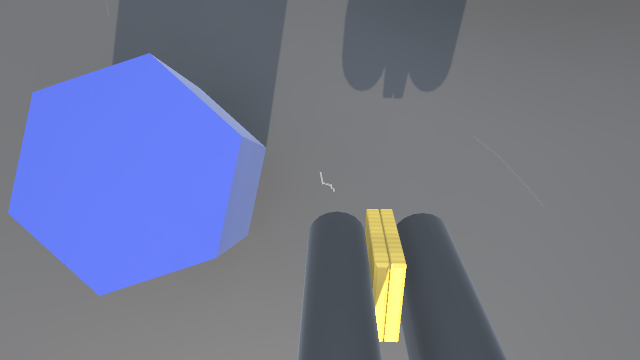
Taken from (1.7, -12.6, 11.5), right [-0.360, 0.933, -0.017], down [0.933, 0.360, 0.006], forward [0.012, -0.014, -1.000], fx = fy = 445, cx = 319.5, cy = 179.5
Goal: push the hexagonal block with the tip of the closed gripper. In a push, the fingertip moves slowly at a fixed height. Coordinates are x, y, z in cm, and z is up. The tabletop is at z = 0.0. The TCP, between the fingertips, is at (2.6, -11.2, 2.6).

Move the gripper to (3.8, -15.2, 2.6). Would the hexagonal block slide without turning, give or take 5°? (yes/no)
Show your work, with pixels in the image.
The push goes from (376, 243) to (168, 225).
In the image, it goes mostly left.
The center of mass is at (157, 175). Projected to the push's height, it's at (139, 175).
The push's line passes below the center of mass.
Pushing left, below the center of mass, turns it clockwise.
Answer: no

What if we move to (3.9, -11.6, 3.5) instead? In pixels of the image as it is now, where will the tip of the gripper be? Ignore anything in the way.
(331, 306)
